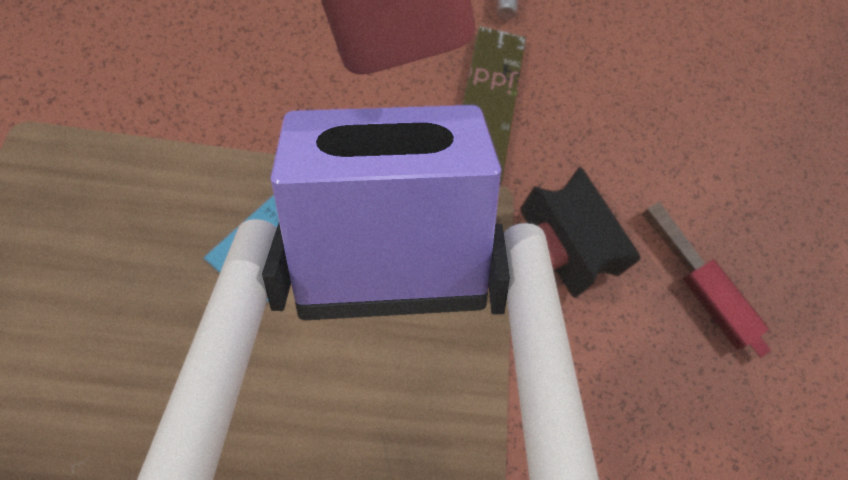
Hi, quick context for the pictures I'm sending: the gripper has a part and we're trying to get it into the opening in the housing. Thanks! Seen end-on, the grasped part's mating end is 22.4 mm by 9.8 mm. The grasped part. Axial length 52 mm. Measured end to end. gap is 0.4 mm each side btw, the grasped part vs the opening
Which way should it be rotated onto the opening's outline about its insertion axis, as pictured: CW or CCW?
CW

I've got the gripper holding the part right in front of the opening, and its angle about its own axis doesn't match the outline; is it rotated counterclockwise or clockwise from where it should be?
It's rotated 4° counterclockwise from where it should be.

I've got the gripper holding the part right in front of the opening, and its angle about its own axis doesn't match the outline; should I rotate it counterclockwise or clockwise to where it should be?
Rotate it 4° clockwise.

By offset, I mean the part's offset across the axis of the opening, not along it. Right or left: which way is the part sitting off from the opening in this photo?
right

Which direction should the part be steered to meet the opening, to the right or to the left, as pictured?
It should be steered to the left.

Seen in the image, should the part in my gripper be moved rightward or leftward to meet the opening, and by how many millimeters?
Leftward, 4.5 mm

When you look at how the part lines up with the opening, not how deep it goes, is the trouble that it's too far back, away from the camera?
Yes

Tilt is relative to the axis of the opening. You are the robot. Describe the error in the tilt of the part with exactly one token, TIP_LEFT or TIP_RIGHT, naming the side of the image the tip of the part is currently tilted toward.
TIP_RIGHT

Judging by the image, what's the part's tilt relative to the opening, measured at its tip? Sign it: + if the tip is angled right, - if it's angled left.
13°
